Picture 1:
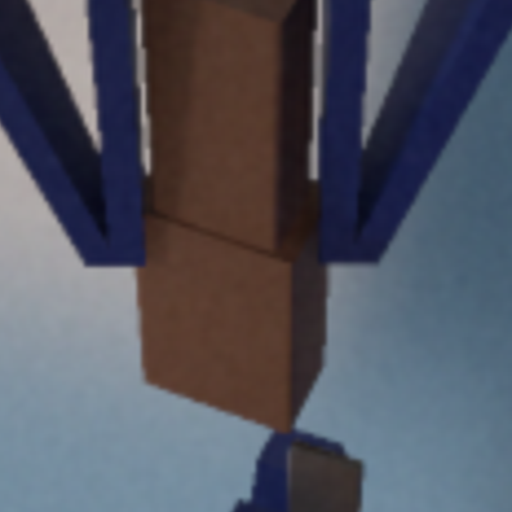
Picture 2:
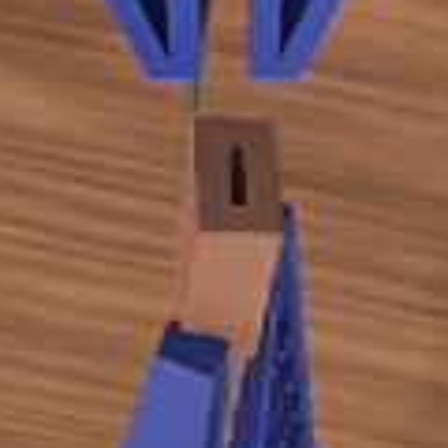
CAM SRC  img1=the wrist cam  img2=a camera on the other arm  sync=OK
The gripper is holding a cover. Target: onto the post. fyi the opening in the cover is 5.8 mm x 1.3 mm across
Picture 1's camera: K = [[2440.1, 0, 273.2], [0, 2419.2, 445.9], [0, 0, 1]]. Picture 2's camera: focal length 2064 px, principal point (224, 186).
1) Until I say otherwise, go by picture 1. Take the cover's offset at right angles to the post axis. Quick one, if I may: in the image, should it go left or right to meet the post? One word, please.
right
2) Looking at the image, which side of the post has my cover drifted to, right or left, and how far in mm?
Left, 6.6 mm
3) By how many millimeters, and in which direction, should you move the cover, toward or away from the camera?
6.4 mm toward the camera
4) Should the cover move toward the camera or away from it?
toward
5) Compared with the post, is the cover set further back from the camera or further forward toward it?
Further back
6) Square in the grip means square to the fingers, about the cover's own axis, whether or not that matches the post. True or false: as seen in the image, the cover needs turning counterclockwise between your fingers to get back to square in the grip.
True
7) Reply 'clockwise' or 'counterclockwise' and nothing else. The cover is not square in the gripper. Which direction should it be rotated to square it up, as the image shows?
counterclockwise
